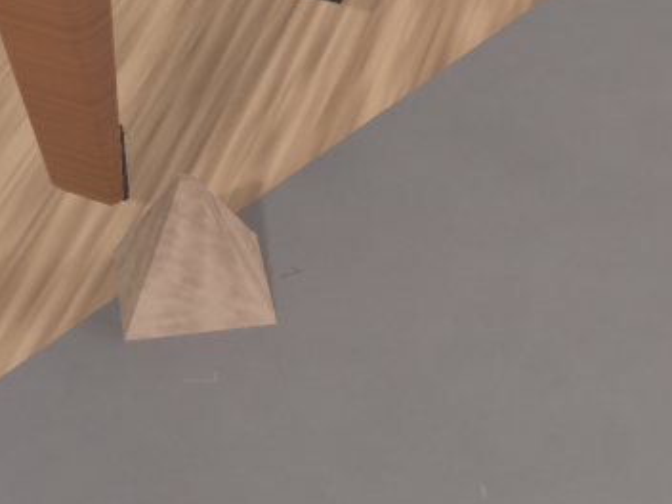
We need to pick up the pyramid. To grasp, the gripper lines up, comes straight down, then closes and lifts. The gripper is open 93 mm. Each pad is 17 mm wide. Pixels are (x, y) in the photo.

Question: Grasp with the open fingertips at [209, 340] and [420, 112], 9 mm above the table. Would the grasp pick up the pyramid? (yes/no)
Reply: no
